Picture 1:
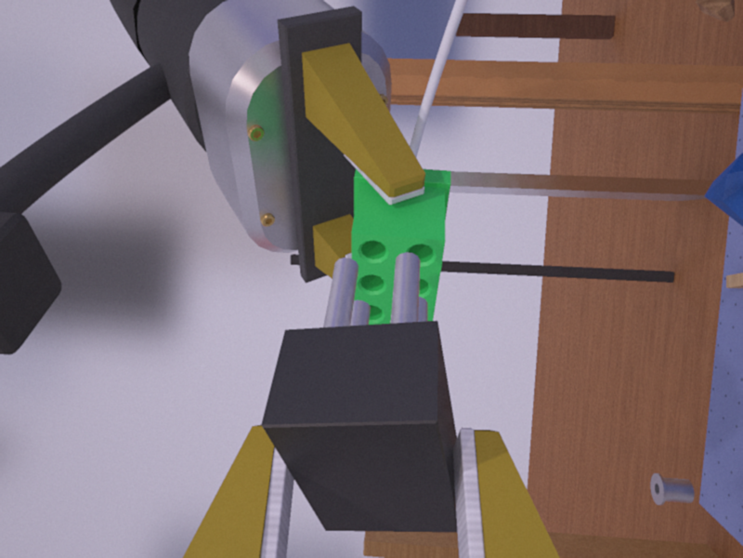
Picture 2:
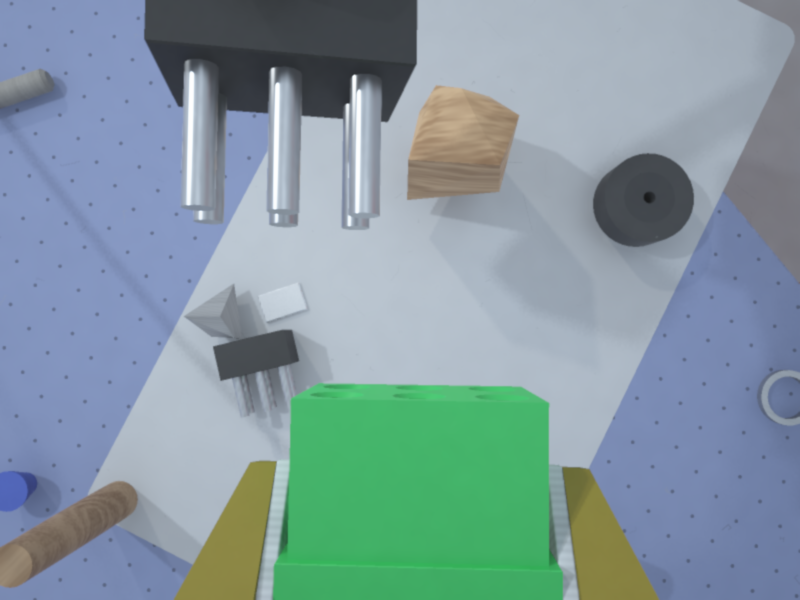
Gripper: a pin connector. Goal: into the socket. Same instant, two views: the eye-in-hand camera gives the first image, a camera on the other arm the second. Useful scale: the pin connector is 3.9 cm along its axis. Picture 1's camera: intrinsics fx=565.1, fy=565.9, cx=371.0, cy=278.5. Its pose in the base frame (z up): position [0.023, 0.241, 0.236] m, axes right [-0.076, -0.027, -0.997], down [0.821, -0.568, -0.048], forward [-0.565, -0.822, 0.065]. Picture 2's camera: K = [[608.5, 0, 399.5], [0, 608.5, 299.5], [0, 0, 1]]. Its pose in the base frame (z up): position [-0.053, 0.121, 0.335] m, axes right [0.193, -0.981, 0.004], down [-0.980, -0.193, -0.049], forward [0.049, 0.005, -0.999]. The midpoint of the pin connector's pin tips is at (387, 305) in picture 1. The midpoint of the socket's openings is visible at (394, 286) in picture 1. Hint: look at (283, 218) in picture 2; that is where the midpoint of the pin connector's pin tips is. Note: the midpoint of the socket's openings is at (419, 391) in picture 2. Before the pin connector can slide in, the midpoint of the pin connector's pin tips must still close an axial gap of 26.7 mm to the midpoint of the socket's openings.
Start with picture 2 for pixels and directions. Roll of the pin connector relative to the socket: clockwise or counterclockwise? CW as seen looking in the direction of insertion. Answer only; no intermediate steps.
Counterclockwise
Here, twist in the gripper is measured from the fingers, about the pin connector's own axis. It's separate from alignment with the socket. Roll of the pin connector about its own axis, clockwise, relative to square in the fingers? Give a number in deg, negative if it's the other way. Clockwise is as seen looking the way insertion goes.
-11
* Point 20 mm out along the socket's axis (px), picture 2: (420, 263)
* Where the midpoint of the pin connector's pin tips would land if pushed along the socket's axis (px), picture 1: (394, 224)
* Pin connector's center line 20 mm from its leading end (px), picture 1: (380, 386)
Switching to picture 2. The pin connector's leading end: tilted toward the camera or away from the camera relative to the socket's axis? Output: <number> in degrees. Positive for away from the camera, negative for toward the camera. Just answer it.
0
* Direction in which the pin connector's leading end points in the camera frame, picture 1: [0.09, -0.71, 0.70]
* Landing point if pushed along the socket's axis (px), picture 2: (279, 390)
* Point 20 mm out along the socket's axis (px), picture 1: (389, 345)
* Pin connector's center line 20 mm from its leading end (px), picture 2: (285, 93)
